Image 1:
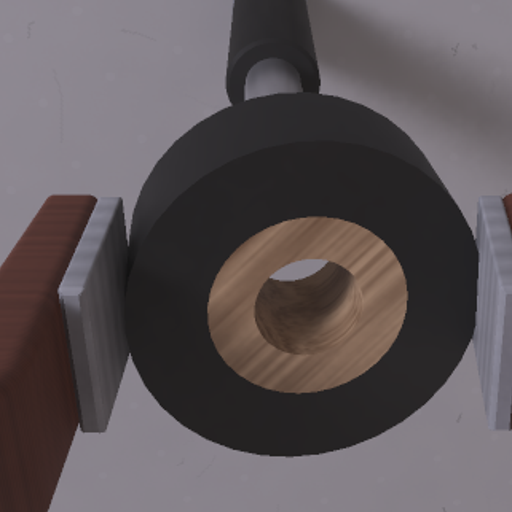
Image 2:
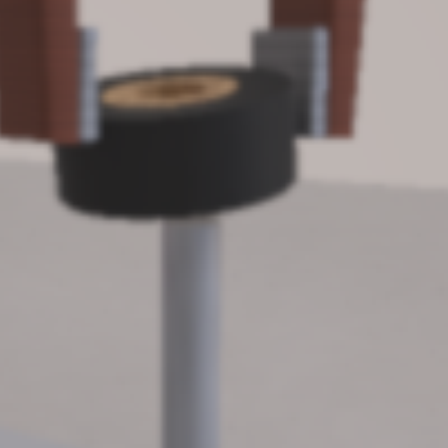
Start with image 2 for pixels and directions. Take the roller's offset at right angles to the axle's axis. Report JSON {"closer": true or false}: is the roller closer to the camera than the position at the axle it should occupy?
{"closer": false}

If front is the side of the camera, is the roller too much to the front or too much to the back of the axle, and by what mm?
Too much to the back, 0.9 mm.

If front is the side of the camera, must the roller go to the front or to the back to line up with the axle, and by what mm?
To the front, 0.9 mm.

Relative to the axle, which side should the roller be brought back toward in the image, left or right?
Right

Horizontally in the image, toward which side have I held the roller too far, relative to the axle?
The left.

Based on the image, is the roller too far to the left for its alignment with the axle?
Yes

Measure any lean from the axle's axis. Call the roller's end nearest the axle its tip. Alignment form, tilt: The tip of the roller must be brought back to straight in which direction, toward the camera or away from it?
The tip must be brought back 2.8° toward the camera.

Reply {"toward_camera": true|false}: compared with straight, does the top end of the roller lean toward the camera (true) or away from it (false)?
{"toward_camera": true}

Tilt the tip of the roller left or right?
Left

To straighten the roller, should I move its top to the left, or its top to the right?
Top to the right
